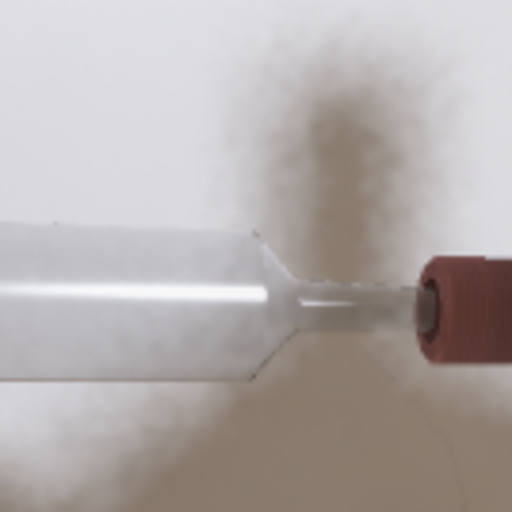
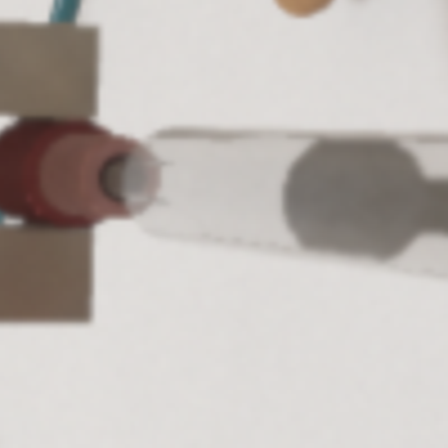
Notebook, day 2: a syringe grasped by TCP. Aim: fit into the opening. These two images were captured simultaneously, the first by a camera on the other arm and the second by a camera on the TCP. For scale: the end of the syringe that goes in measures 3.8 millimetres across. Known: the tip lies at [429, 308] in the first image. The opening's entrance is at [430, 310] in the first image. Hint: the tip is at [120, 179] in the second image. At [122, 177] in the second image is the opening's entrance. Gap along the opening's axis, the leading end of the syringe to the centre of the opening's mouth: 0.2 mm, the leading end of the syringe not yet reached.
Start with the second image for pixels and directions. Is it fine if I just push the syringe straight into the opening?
Yes. It's lined up and straight, so slide it straight in.
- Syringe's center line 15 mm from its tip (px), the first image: [219, 305]
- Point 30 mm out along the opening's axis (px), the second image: [268, 189]
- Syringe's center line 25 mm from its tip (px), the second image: [240, 189]
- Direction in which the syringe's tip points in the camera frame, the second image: [-0.63, -0.02, 0.78]
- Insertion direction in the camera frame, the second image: [-0.62, -0.02, 0.79]
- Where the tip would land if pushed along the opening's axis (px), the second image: [119, 179]
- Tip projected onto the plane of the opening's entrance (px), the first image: [431, 308]
